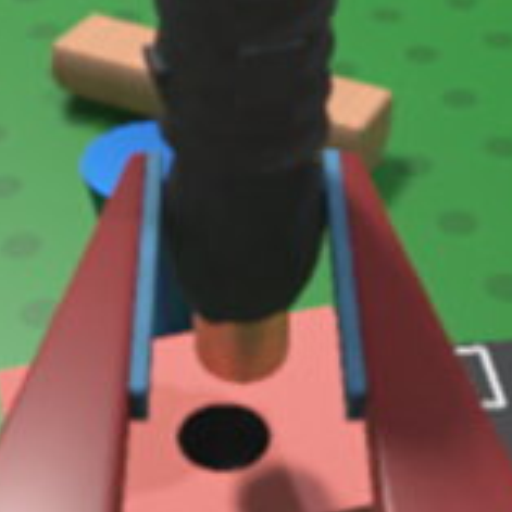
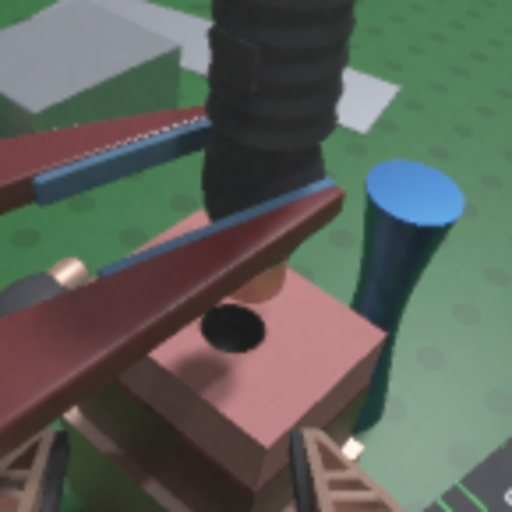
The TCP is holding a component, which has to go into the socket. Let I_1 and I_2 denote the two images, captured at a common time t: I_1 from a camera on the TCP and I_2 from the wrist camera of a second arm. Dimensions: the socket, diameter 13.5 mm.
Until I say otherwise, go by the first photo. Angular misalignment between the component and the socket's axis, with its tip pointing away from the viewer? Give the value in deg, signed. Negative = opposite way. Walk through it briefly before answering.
If it were straight, the component would be seen about 47° from end-on
It's seen about 44° from end-on
Its upper end leans 47 - 44 = 3° toward the viewer, so its tip points away from the viewer
Final answer: 3
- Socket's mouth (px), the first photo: (224, 436)
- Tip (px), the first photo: (241, 350)
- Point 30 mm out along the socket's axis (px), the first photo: (219, 272)
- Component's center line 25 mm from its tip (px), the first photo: (243, 207)
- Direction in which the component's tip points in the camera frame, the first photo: [0.00, 0.80, 0.60]
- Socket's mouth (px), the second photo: (232, 328)
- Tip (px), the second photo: (250, 279)
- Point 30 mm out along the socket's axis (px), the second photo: (250, 214)
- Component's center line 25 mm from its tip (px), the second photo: (263, 175)
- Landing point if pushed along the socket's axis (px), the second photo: (240, 337)
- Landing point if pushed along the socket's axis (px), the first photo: (243, 436)
